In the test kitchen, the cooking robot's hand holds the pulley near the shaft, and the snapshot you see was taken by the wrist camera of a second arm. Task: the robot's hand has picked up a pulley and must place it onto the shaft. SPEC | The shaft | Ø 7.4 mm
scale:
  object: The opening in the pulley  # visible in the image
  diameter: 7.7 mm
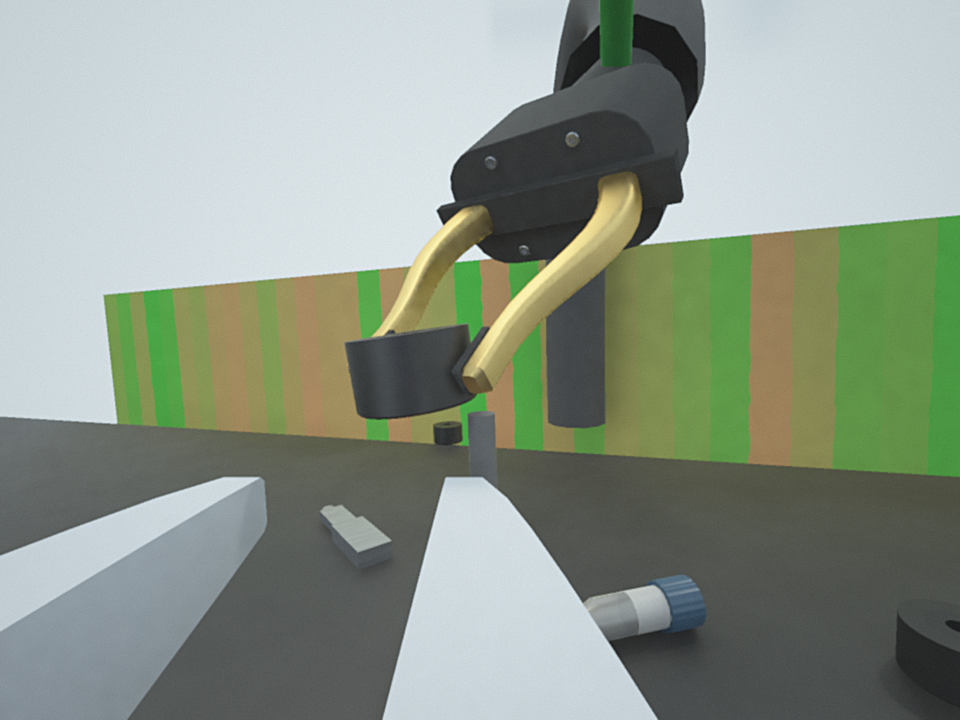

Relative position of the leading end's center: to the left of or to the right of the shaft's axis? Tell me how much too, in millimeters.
16 mm left
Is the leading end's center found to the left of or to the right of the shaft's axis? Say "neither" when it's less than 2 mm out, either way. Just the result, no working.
Left
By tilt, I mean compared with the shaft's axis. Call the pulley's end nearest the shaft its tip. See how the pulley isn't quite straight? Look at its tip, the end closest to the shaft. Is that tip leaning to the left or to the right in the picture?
Right
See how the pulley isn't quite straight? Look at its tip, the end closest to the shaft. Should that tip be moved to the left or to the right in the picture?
Left
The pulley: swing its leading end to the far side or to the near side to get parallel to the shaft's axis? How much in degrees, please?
0.8° to the near side
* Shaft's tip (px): [481, 413]
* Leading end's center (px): [419, 403]
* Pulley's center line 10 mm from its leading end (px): [412, 366]
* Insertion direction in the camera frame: [0.04, 1.00, 0.08]
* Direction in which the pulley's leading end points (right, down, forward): [0.15, 0.98, 0.10]
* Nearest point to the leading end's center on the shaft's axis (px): [480, 400]
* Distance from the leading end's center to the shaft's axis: 16 mm
